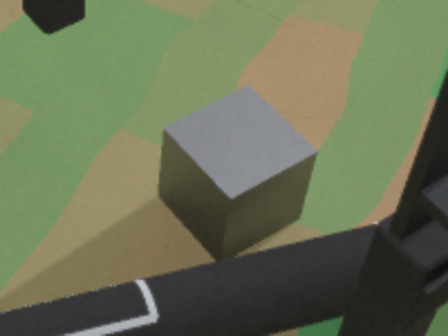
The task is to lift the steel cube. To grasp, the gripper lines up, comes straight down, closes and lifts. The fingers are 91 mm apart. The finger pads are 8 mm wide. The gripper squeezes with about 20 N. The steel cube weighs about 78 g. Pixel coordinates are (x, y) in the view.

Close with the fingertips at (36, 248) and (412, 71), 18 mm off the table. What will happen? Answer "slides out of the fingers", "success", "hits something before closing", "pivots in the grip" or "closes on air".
success
